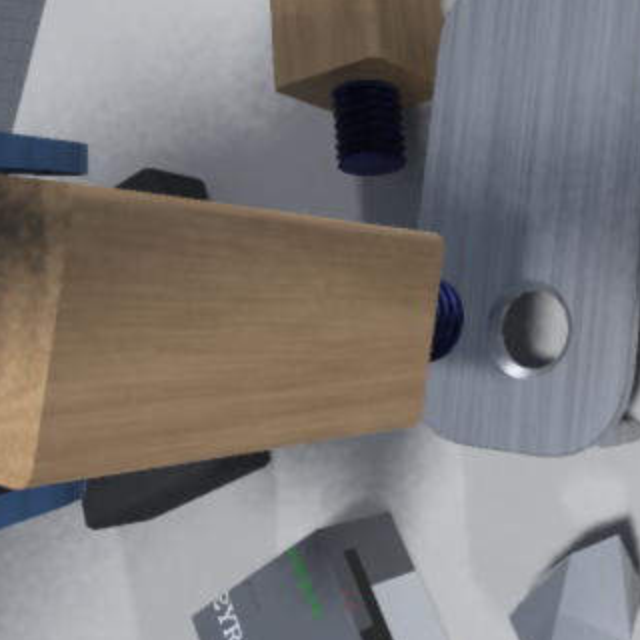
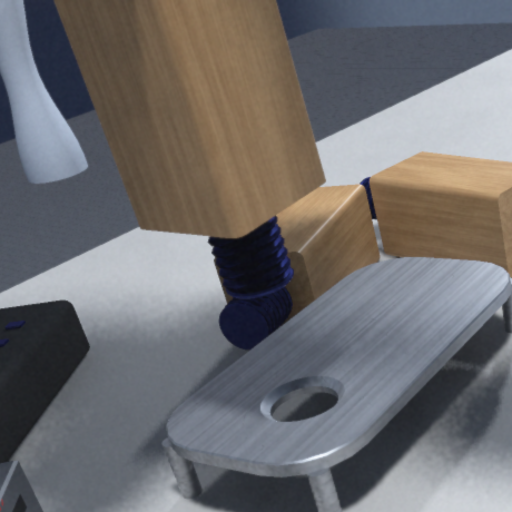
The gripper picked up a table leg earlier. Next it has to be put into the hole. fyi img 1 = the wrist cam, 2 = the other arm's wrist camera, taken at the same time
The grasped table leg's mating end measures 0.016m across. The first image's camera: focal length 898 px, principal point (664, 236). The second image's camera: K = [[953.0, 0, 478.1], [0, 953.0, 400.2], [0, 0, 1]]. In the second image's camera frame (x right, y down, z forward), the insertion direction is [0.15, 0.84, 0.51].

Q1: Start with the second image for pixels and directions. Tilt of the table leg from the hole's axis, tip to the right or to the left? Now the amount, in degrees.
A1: 2° right
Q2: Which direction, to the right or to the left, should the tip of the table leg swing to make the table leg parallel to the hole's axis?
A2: left
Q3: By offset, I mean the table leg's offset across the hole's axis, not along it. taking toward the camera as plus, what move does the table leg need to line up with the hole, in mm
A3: +2.6 mm
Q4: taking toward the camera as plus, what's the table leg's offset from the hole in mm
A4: -2.6 mm
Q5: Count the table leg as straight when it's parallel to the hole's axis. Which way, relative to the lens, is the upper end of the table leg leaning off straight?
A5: Toward the lens
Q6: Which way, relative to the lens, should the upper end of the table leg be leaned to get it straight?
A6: Away from the lens
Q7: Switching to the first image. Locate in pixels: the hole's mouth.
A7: (528, 328)
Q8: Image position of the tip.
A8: (428, 319)
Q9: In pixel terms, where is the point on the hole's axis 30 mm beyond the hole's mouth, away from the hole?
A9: (442, 323)
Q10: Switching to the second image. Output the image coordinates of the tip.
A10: (260, 283)
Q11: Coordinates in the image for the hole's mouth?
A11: (302, 398)
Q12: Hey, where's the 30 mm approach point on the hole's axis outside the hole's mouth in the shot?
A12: (269, 283)
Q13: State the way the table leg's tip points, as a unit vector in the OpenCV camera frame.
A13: [0.17, 0.82, 0.54]
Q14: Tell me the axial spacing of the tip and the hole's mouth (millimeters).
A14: 29.6
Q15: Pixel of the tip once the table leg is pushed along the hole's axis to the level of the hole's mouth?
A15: (293, 395)
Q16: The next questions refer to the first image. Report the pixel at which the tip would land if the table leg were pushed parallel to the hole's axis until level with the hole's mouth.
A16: (515, 325)
